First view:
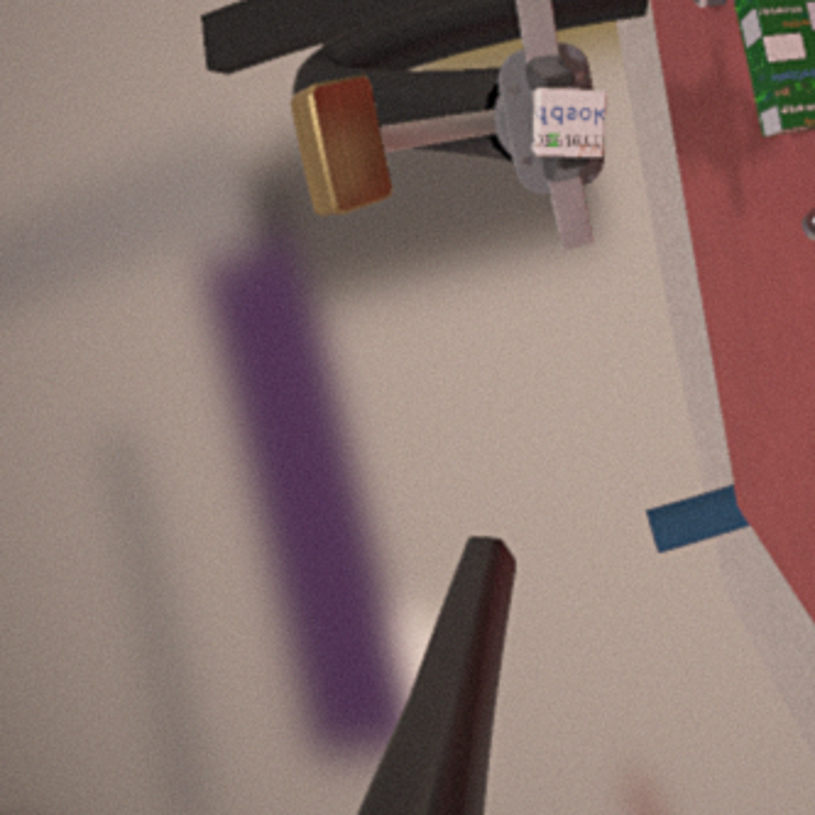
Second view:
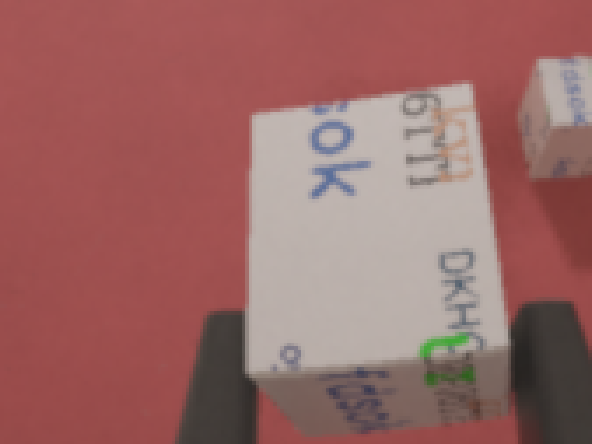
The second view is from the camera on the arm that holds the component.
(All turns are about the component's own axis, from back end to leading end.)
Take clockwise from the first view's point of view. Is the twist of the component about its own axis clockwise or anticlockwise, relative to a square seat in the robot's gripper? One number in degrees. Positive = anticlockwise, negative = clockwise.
-13
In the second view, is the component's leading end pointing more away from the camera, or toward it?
away
